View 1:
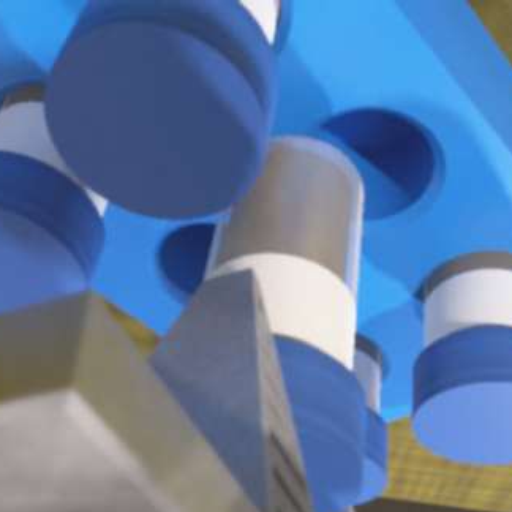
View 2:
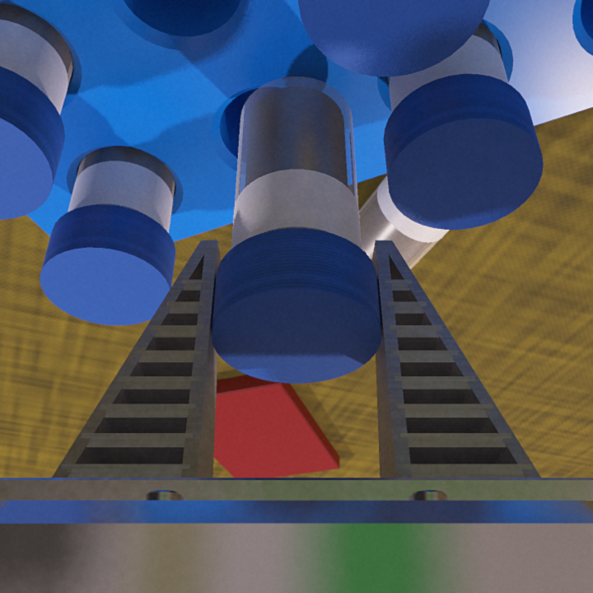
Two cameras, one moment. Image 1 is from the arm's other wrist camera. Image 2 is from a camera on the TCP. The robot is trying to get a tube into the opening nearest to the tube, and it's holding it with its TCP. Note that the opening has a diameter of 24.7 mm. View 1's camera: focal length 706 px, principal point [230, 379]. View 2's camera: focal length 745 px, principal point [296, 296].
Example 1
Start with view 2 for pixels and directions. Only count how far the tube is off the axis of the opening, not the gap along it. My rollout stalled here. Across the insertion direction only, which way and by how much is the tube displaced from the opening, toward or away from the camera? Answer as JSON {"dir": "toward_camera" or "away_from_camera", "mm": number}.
{"dir": "toward_camera", "mm": 10.9}
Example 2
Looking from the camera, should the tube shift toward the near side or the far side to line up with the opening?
Far side
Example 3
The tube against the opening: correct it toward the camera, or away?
away
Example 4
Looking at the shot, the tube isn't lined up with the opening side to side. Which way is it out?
Right
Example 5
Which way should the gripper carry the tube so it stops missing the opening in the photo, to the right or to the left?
It should carry it to the left.
